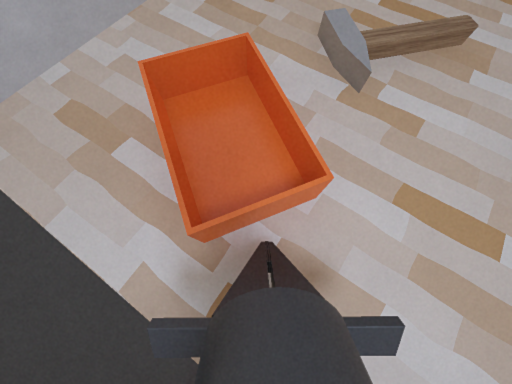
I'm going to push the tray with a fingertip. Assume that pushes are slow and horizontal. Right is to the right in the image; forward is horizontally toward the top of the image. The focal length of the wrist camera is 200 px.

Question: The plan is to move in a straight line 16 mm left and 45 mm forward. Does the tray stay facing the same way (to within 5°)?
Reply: Yes.

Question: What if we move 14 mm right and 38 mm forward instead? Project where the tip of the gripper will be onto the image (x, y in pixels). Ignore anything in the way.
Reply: [280, 203]

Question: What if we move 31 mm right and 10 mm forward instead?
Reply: [302, 234]
